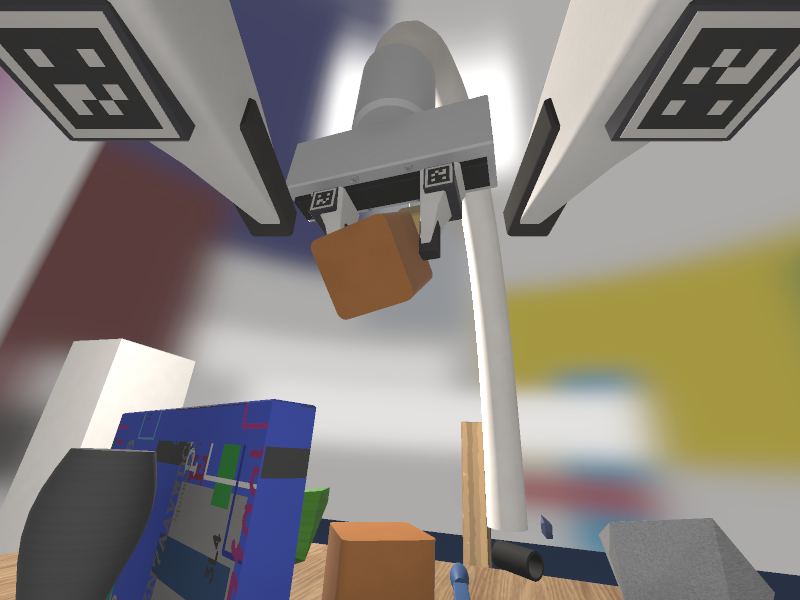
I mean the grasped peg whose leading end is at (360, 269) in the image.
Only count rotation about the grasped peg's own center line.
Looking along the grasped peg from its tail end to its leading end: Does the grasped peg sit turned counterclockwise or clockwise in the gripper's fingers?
clockwise
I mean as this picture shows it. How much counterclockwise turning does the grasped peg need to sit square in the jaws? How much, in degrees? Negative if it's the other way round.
-12
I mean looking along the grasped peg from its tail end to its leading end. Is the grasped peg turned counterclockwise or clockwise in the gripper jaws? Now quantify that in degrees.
clockwise, 12°
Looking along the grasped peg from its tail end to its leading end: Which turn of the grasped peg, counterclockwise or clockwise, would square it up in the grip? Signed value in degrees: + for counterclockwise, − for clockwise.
12
